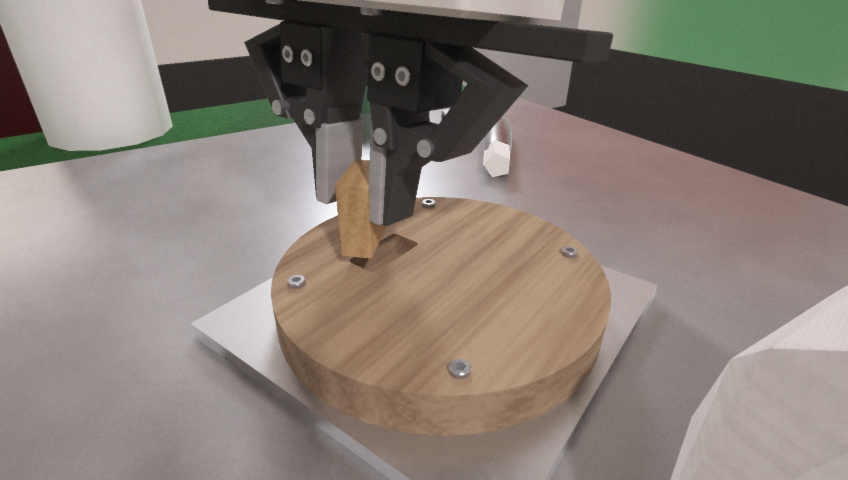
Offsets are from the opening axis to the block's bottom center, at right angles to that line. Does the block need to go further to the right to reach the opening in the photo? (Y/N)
Y

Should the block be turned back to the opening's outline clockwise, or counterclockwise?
clockwise

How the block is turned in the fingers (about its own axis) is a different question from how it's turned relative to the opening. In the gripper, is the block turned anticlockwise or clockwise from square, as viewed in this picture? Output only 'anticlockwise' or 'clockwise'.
anticlockwise

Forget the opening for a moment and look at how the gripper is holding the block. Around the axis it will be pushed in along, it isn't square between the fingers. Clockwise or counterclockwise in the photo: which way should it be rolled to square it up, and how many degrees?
clockwise, 28 degrees

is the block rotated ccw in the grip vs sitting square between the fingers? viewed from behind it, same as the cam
yes
